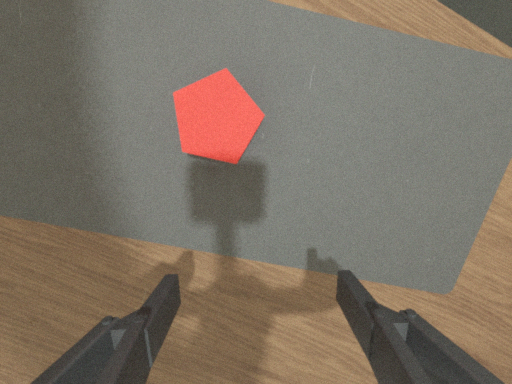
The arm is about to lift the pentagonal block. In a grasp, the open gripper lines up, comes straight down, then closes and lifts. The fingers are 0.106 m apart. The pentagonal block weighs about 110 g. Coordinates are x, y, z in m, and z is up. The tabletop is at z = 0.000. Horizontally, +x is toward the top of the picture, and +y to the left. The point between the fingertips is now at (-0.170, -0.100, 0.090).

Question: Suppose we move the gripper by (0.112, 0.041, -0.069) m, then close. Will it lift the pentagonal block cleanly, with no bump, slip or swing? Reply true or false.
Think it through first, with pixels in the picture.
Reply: Open fingertips: (147, 122) and (271, 120)
Their height above the table: 0.021 m
Way in: clear.
The fingers overlap it by 0.014 m from their tips.
Width at the pads: 0.069 m
Once gripped, the pads press on it head-on.
Weight: about 110 g
Center of mass: (219, 121), 0.003 m horizontally from the middle of where it's gripped
The pads can hold that.
Answer: true

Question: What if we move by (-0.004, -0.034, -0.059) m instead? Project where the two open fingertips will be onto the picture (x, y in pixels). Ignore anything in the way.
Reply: (236, 252) and (350, 249)

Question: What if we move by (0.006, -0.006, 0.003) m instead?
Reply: (187, 284) and (349, 280)
